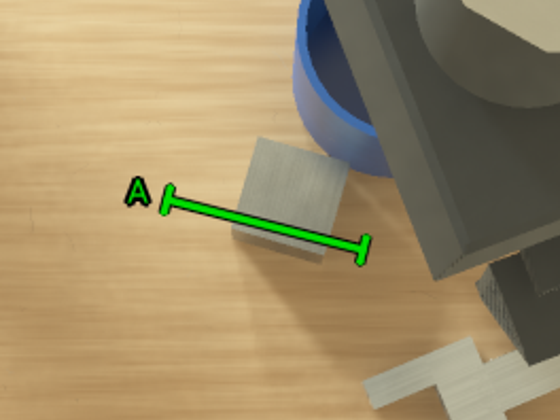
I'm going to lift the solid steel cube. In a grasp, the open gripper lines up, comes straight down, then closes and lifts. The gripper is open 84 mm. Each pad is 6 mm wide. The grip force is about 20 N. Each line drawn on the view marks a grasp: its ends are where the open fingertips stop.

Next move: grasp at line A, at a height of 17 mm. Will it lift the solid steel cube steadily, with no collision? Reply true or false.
true
